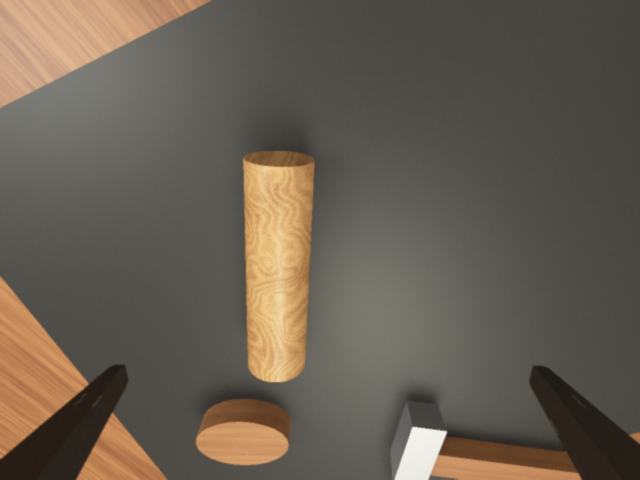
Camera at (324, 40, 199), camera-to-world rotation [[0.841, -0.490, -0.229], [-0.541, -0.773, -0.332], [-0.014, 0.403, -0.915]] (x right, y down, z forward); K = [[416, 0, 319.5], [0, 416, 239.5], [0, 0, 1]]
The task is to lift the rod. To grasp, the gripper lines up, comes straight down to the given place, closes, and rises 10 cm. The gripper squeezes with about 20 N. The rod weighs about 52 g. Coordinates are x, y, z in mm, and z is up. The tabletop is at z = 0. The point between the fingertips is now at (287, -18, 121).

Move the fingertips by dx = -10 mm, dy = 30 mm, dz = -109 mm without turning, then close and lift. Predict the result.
It's held firmly, and lifts cleanly.

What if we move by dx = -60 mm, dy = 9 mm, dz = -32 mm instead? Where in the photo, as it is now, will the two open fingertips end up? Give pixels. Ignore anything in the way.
(20, 362) and (304, 363)

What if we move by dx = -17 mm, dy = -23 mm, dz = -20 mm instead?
(166, 398) and (476, 400)

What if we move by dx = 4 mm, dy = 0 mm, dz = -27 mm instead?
(176, 303) and (502, 304)

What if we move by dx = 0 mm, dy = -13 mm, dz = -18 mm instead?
(185, 359) and (519, 360)
